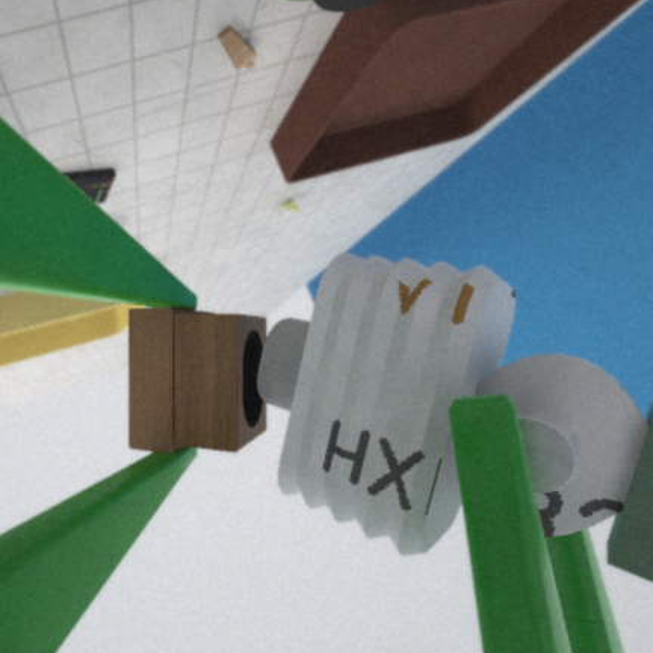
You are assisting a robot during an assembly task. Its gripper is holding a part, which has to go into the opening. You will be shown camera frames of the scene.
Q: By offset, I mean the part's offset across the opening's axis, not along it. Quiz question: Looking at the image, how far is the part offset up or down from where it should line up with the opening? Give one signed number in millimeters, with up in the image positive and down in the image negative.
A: +4.0 mm

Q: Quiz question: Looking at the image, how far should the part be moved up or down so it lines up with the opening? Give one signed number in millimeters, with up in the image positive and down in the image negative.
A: -4.0 mm

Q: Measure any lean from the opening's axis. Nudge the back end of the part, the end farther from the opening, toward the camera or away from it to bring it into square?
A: Away from it

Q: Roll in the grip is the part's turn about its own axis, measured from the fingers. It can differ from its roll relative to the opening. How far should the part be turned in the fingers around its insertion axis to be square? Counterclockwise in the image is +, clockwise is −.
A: 6°

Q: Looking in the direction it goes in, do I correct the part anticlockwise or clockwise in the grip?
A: anticlockwise

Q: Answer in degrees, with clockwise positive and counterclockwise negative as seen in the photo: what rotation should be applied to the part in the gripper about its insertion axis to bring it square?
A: -6°

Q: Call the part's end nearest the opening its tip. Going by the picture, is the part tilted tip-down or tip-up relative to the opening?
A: tip-up
